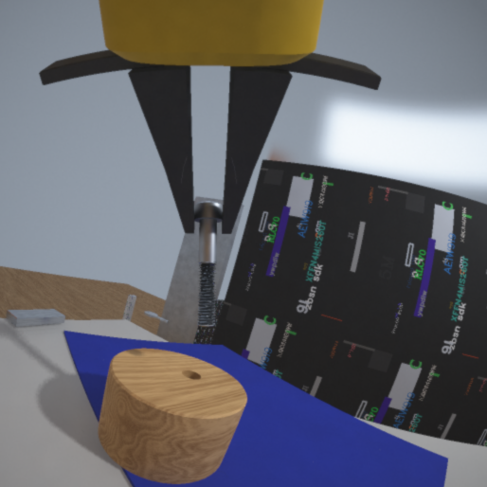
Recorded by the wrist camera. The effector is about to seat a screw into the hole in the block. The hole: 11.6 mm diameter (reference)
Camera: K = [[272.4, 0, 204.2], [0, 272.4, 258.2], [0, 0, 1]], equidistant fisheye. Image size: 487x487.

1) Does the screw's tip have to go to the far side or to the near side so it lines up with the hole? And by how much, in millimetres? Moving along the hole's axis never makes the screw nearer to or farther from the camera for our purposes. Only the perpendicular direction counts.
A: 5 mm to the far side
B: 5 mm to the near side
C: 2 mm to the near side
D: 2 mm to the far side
A
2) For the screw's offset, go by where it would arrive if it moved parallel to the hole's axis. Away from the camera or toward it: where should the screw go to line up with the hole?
Away from it
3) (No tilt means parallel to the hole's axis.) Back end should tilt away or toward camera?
toward
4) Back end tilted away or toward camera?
away
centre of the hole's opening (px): (191, 374)
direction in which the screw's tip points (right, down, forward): [-0.02, 1.00, -0.07]
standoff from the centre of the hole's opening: 32 mm
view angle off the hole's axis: 67 degrees
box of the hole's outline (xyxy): [181, 370, 201, 379]
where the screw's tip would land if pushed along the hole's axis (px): (190, 377)
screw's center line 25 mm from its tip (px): (207, 278)
